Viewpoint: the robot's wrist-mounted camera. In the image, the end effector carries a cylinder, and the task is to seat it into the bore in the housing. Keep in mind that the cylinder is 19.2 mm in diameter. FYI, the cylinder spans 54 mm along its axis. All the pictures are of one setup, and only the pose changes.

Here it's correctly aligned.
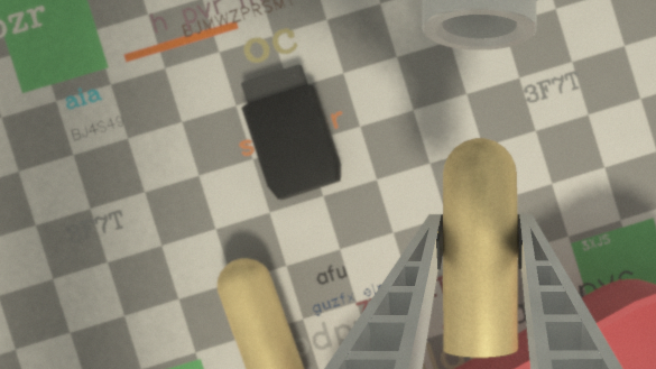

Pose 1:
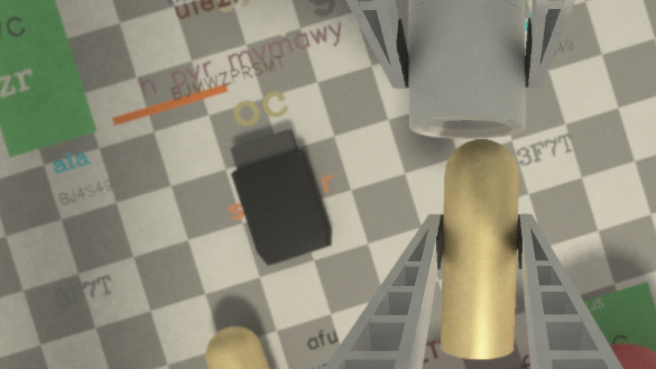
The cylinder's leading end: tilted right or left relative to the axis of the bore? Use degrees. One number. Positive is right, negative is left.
+2
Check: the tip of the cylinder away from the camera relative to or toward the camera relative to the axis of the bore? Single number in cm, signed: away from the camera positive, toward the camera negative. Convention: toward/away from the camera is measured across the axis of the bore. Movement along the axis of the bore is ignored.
-0.01
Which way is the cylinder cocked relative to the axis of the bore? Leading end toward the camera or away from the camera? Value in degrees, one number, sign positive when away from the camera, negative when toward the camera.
-5
